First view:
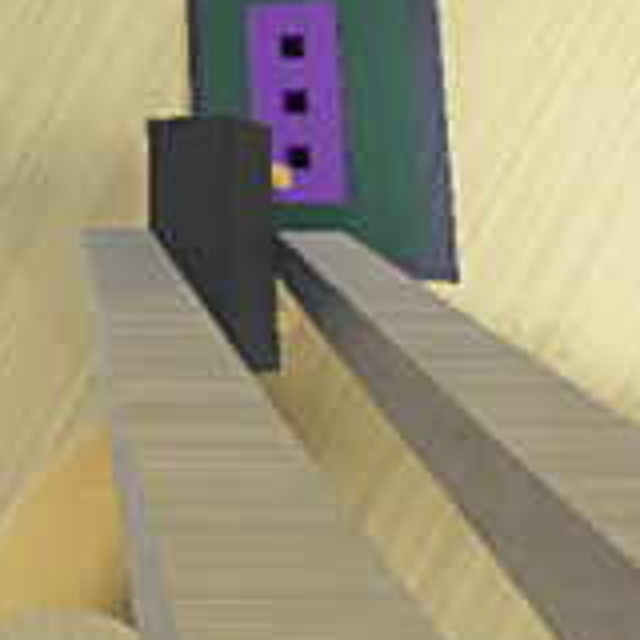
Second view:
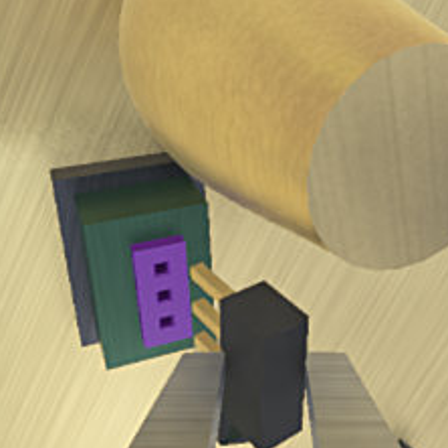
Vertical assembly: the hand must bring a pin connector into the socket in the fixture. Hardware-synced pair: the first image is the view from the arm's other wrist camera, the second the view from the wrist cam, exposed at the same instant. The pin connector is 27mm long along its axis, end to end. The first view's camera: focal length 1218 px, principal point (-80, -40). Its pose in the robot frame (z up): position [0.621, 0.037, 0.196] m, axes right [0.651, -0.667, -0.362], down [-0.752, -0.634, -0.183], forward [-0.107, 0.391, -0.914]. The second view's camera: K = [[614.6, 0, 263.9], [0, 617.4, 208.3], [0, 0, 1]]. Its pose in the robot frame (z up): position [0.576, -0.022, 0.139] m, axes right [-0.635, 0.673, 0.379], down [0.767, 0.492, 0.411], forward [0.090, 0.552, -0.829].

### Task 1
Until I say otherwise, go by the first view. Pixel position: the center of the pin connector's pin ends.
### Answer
(282, 247)
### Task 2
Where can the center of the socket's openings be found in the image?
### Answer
(294, 101)
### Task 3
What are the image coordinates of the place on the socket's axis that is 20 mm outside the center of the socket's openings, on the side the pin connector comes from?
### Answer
(281, 89)
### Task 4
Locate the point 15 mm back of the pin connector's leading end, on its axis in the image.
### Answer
(233, 244)
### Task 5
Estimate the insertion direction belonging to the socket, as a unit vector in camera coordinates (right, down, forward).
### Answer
[0.36, 0.18, 0.91]
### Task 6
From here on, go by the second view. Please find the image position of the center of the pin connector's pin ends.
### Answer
(198, 305)
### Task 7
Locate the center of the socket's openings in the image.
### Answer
(164, 296)
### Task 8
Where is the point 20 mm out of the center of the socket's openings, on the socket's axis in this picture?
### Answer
(186, 344)
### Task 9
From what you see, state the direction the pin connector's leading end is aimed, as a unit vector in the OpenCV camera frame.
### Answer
[-0.60, -0.40, 0.70]
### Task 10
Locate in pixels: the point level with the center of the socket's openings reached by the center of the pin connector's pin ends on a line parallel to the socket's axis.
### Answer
(156, 227)
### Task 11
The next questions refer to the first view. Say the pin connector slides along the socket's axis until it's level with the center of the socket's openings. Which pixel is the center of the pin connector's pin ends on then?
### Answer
(303, 239)
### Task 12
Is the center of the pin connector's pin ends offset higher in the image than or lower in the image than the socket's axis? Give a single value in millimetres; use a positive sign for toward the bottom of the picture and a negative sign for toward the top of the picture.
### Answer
20
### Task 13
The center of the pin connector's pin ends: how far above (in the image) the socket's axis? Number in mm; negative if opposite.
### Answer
-20
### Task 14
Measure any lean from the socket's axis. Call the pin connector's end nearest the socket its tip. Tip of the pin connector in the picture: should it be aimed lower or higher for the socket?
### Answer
higher
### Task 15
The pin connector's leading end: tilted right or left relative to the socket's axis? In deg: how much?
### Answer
14° right
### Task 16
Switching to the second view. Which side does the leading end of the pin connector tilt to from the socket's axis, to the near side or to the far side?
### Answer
near side
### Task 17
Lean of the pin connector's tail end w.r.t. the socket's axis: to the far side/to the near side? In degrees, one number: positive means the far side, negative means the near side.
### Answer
7
